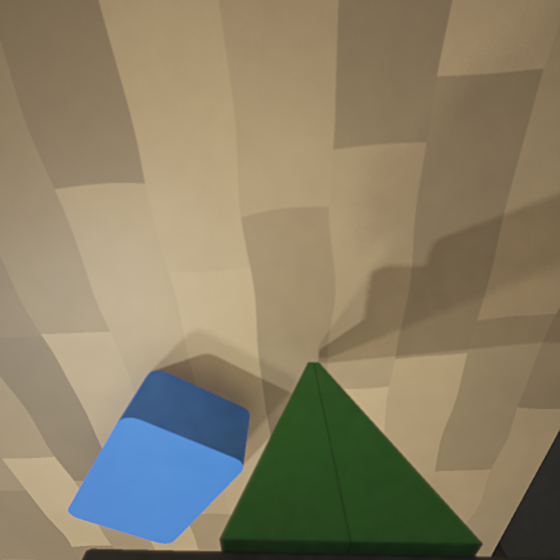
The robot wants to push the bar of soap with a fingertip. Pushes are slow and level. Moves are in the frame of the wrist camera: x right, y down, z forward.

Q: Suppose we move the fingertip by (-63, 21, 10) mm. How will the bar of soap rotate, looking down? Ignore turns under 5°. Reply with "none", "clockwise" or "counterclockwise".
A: counterclockwise
